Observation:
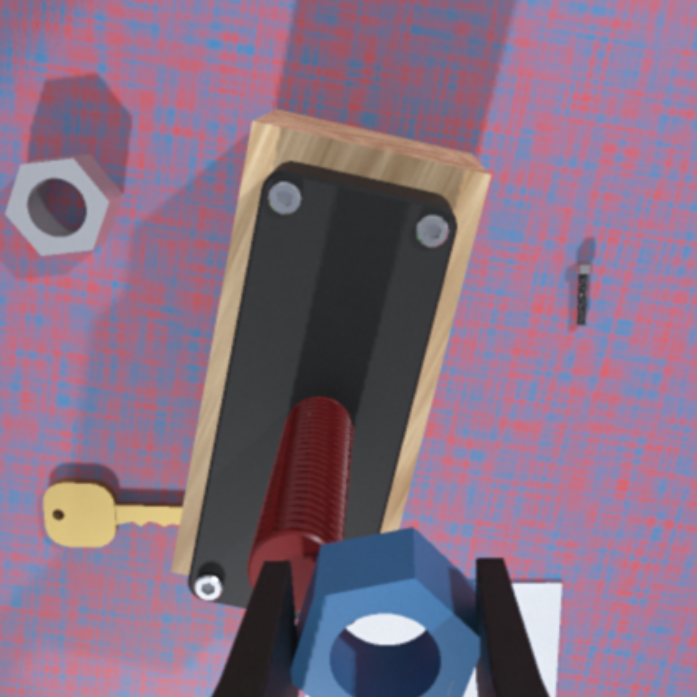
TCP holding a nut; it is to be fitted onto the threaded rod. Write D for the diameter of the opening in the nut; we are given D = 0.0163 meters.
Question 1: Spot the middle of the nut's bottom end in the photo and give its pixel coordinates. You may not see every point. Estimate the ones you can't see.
(386, 602)

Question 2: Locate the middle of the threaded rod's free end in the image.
(293, 573)

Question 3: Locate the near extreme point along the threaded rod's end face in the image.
(296, 535)

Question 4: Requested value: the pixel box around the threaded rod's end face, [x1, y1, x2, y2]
[249, 535, 337, 611]

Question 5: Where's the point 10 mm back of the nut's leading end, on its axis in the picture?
(385, 644)

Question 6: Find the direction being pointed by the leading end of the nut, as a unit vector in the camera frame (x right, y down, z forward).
[0.03, -0.31, 0.95]

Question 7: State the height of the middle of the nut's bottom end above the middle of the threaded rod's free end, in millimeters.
5 mm

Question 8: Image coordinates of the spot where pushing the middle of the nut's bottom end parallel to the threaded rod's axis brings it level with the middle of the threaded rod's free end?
(386, 584)

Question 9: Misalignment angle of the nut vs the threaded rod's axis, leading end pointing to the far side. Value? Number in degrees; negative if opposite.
-2

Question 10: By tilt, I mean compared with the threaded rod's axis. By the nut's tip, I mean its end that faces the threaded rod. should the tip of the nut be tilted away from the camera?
yes

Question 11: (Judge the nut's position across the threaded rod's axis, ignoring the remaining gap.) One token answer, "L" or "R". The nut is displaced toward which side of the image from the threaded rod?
R

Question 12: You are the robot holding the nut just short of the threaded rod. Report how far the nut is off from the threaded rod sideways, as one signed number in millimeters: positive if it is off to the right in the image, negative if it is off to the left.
+15 mm

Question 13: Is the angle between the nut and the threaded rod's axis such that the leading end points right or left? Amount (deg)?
Right, 1°

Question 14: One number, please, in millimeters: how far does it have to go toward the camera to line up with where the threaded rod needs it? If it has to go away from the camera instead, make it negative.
+1 mm

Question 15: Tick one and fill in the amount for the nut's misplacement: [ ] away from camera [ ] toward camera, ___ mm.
Away from camera, 1 mm
